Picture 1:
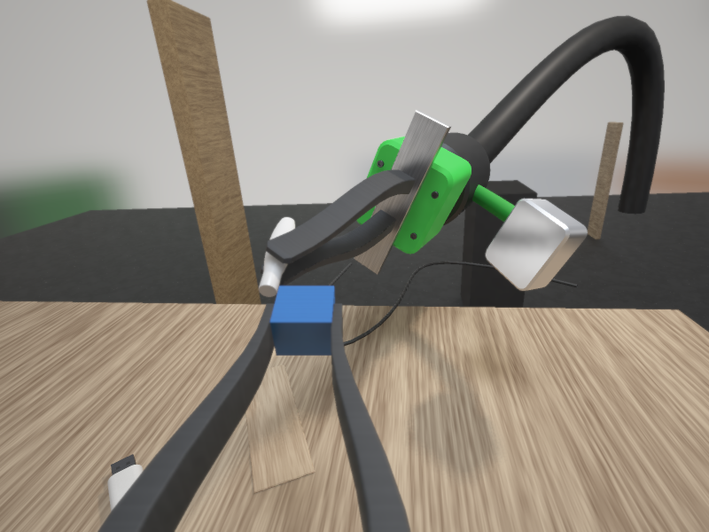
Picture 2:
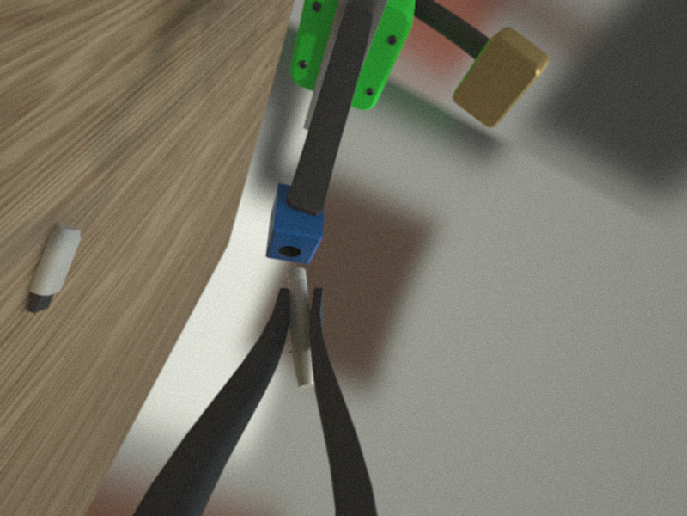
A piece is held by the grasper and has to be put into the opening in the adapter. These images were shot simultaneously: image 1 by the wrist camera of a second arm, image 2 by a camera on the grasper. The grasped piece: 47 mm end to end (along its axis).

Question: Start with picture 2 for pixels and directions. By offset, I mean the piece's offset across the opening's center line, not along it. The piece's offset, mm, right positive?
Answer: 3.2 mm

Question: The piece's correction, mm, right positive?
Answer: -3.2 mm

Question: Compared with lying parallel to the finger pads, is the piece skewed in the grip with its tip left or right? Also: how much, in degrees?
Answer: left, 8 deg

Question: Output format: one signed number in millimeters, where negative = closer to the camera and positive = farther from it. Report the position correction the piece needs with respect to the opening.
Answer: -14.9

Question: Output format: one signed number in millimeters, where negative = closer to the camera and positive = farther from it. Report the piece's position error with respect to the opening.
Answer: 14.9

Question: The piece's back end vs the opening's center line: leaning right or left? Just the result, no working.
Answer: right

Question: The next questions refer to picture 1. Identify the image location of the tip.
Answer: (267, 291)

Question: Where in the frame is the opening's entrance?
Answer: (303, 302)

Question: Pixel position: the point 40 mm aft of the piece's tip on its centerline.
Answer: (285, 230)

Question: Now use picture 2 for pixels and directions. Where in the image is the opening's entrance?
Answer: (289, 251)

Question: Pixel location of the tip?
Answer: (296, 271)

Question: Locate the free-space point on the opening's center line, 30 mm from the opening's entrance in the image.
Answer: (283, 326)

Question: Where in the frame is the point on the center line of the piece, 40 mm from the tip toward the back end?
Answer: (304, 366)

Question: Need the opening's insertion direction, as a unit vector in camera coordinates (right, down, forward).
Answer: [0.00, -0.87, 0.49]

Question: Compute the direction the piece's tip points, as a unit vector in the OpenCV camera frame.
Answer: [-0.14, -0.86, 0.49]

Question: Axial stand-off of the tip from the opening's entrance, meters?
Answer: 0.0007 m

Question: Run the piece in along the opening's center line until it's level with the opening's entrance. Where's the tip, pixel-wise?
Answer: (296, 270)

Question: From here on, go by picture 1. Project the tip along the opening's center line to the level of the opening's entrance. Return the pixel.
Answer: (267, 292)

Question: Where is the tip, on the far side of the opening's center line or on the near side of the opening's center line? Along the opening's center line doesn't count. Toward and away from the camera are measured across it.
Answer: near side

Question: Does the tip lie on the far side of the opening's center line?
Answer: no
